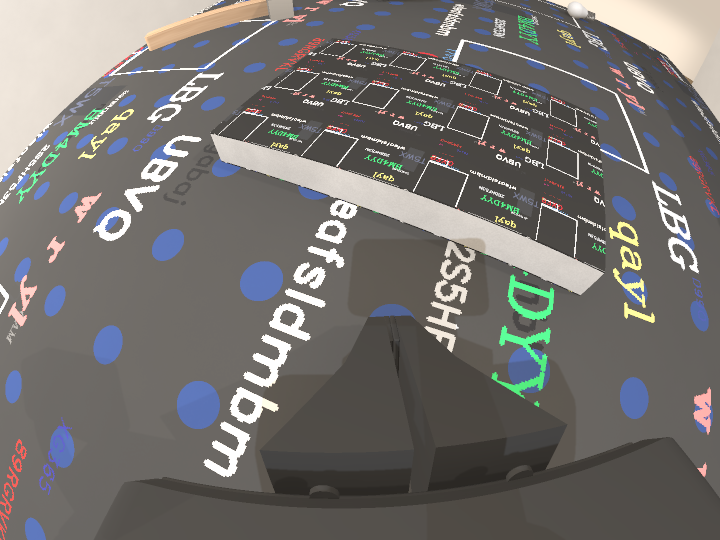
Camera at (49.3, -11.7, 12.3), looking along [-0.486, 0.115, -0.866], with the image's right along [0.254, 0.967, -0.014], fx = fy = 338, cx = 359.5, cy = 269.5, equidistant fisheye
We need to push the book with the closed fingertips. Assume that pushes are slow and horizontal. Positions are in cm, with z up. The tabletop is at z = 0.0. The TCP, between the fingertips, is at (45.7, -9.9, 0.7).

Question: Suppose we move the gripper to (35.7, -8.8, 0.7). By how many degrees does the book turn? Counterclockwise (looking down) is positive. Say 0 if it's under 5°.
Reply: -17
